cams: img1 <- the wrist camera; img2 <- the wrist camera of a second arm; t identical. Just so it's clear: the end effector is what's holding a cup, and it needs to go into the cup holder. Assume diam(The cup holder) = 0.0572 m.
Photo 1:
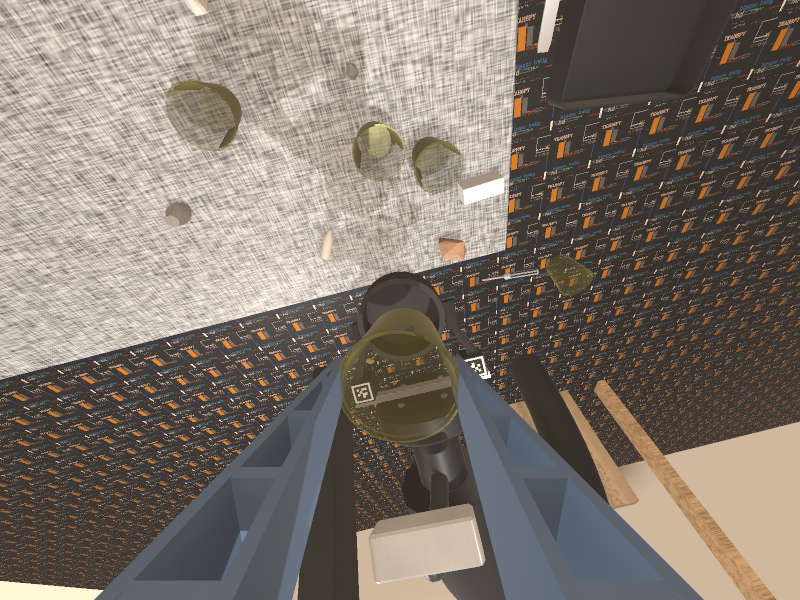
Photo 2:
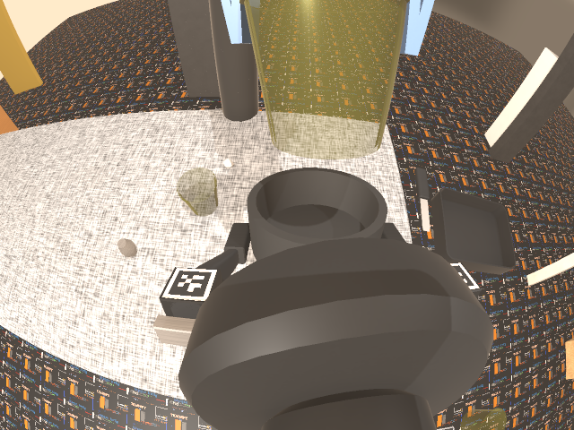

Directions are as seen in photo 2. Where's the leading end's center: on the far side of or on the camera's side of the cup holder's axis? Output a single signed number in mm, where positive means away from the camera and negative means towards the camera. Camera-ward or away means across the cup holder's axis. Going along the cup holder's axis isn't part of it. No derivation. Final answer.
-1.9

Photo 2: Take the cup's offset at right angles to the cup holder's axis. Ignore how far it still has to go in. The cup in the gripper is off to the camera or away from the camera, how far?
To the camera, 1.9 mm.

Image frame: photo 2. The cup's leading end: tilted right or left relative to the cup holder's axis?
Right

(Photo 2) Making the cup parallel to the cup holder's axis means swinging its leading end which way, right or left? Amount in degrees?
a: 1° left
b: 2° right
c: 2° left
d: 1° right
c

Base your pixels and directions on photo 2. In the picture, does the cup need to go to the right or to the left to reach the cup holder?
It needs to go to the left.

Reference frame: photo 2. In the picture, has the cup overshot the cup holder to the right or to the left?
It has overshot to the right.

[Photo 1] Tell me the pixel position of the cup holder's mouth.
(401, 321)

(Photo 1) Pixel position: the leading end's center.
(403, 339)

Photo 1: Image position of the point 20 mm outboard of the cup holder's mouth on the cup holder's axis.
(400, 331)

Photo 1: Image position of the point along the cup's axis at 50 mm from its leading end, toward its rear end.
(399, 382)

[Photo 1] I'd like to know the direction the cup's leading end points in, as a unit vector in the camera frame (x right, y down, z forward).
[0.06, -0.27, 0.96]

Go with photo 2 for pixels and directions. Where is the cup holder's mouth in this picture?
(317, 198)

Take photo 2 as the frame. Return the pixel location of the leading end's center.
(326, 138)

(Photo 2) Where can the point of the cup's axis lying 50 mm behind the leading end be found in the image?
(325, 11)

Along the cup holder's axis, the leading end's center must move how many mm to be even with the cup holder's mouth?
29.8 mm

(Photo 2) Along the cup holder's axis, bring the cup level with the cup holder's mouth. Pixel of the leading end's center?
(321, 200)

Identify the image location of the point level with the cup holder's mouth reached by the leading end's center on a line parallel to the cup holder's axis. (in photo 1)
(403, 323)

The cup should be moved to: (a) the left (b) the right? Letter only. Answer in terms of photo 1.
a

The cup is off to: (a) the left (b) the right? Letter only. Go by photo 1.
b
